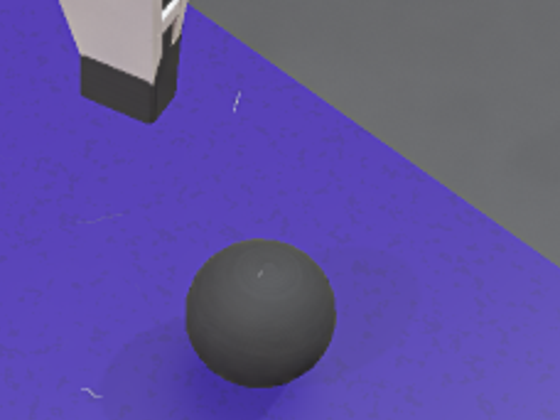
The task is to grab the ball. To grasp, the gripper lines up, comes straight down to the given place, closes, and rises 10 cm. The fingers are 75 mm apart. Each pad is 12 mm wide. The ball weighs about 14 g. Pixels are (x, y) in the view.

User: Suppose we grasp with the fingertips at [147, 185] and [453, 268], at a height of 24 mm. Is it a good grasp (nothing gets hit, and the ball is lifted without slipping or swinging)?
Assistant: No
